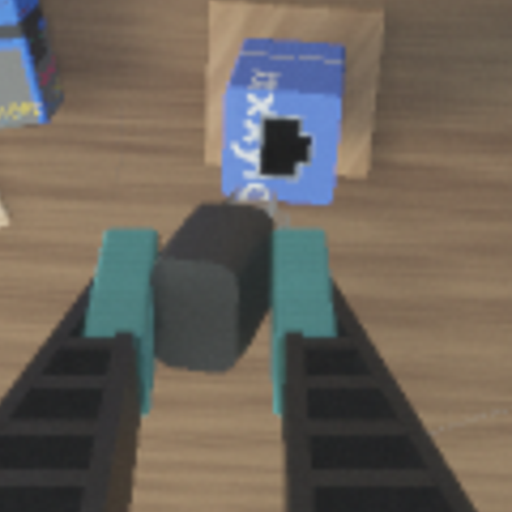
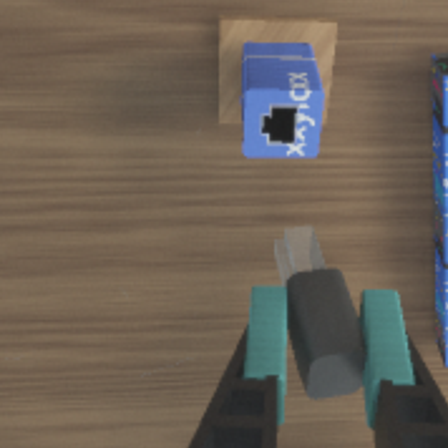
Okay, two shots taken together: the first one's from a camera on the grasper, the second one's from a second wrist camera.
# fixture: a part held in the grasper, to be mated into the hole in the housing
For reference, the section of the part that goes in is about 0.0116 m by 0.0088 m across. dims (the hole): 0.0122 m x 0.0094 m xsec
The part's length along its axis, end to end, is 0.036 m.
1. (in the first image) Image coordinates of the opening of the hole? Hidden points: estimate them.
[279, 147]
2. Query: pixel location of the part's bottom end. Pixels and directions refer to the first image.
[256, 222]
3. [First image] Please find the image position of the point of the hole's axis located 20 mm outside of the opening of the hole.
[271, 191]
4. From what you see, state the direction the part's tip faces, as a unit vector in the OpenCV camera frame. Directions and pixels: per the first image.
[0.23, -0.41, 0.89]
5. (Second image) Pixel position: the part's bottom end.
[297, 242]
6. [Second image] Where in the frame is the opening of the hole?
[282, 124]
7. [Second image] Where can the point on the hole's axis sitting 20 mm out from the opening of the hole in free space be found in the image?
[288, 165]
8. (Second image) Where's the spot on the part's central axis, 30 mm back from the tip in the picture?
[329, 351]
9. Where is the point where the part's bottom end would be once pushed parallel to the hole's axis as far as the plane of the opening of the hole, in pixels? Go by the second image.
[283, 141]
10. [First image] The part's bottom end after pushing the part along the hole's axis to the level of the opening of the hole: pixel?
[279, 119]
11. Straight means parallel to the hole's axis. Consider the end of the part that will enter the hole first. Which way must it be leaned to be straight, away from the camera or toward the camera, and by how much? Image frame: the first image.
Toward the camera, 4.4°
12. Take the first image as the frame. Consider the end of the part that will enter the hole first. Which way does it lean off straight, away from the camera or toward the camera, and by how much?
Away from the camera, 4.4°
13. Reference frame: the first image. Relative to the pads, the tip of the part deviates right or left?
Right
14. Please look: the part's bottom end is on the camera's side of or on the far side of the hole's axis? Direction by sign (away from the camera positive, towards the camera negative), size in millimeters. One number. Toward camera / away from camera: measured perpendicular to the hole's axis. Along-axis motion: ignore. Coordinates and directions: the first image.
-5.6
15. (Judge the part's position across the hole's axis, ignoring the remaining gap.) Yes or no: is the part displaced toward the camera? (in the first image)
Yes
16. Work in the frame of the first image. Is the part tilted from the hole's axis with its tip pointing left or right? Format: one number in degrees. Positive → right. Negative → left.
+8.6
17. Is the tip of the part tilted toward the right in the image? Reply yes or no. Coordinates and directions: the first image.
yes
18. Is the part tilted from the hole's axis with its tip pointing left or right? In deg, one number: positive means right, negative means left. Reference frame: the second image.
-6.8
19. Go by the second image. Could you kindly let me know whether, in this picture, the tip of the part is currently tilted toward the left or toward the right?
The tip is tilted toward the left.
